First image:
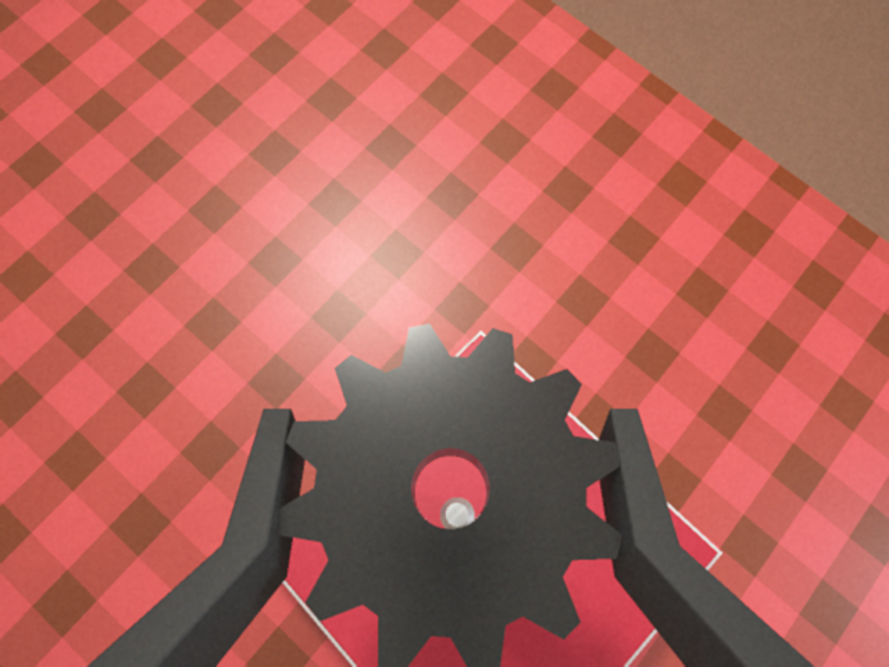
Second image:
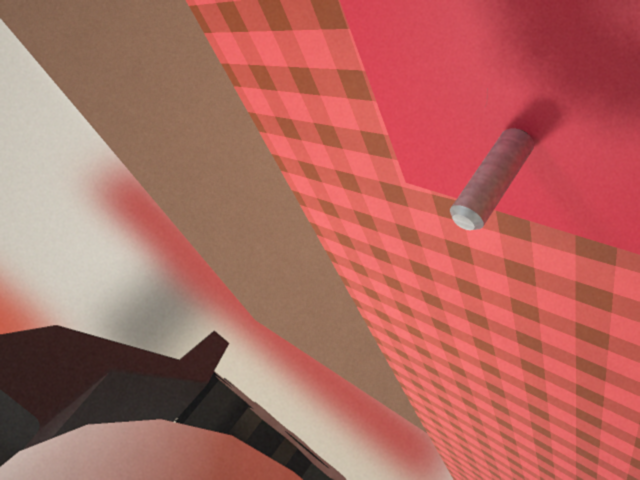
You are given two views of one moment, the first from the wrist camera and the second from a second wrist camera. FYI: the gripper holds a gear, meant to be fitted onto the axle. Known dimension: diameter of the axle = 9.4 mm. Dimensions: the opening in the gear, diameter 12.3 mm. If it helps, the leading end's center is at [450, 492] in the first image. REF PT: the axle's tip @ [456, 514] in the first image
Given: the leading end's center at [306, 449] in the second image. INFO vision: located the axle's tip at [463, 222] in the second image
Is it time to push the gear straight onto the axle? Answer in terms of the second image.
Not yet. Tilt the gear's rear end 2° away from the camera, pivoting on its leading end. Then slide it straight on.
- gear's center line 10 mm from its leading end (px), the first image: [450, 488]
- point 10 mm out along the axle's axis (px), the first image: [455, 512]
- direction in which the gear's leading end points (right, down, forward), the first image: [0.00, 0.30, 0.95]
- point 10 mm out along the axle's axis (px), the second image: [443, 252]
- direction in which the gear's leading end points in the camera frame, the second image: [0.61, -0.73, 0.32]
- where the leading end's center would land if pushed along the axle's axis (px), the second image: [460, 220]
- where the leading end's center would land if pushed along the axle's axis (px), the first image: [460, 514]

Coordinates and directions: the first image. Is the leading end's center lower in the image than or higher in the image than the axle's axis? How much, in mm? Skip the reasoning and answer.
0.0 mm
